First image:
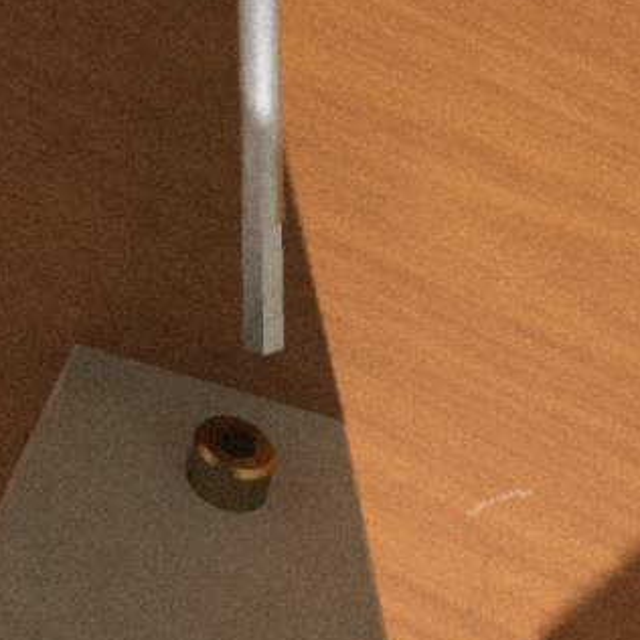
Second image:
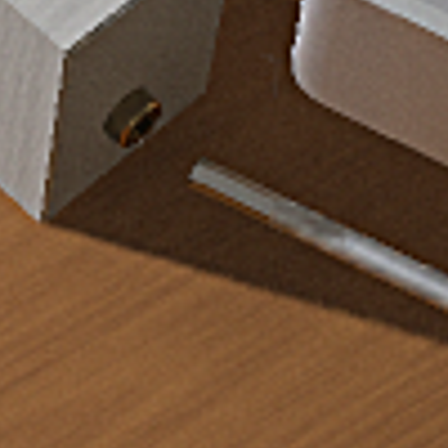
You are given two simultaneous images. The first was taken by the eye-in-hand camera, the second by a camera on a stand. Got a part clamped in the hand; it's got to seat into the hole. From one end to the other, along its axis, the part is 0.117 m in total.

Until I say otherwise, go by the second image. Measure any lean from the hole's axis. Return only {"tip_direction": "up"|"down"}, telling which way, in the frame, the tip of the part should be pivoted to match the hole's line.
{"tip_direction": "up"}
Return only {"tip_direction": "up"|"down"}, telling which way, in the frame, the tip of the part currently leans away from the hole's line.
{"tip_direction": "down"}
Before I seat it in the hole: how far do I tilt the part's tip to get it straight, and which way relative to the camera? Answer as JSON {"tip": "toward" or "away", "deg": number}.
{"tip": "away", "deg": 7}
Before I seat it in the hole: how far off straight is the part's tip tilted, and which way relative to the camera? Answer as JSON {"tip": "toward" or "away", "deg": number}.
{"tip": "toward", "deg": 7}
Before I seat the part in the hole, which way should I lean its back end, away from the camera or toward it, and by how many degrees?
Toward the camera, by 7 degrees.
